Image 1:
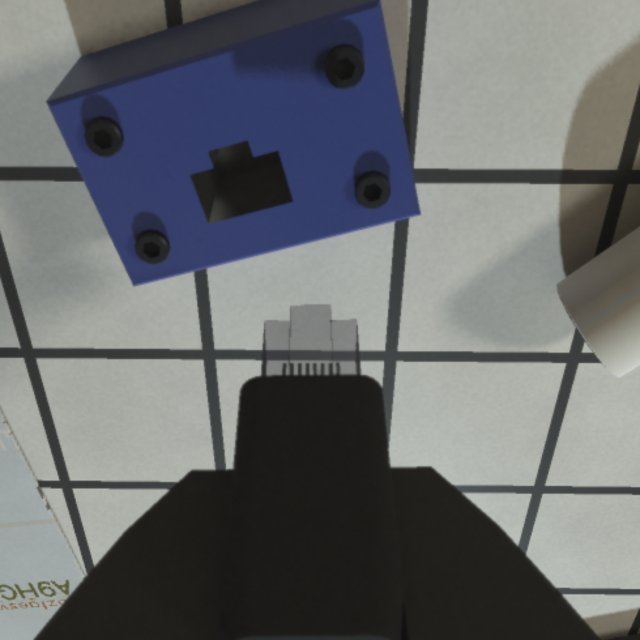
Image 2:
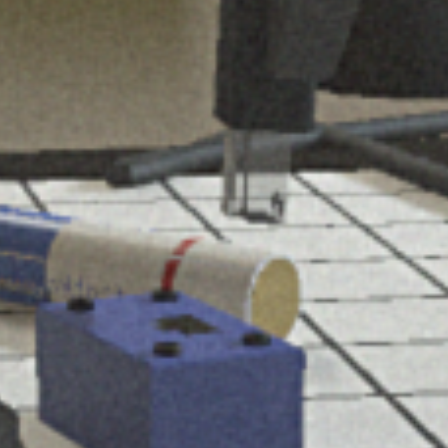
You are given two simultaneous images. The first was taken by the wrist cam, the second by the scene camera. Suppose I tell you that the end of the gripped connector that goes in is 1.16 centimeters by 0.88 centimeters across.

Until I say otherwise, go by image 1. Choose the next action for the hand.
Tilt the gripped connector's tail end 3 degrees towards the camera, pivoting on its tip. Turn it 15 degrees counterclockwise, as seen from its tail end. Shift the gripped connector 10.8 mm left and 12.3 mm towards the camera. Then guide it straight in.
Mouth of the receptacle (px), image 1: (242, 188)
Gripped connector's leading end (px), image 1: (310, 340)
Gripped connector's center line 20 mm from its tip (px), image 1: (311, 449)
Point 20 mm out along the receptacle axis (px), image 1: (228, 262)
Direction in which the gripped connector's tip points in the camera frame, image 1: [0.00, -0.72, 0.69]
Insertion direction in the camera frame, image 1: [0.02, -0.68, 0.73]
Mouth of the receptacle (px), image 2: (187, 324)
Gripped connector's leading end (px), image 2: (257, 216)
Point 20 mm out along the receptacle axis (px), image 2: (187, 201)
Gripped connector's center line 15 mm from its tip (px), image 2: (262, 125)
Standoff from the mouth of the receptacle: 15.1 mm
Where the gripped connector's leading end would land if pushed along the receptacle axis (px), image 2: (256, 307)
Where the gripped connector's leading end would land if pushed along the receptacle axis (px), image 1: (312, 281)
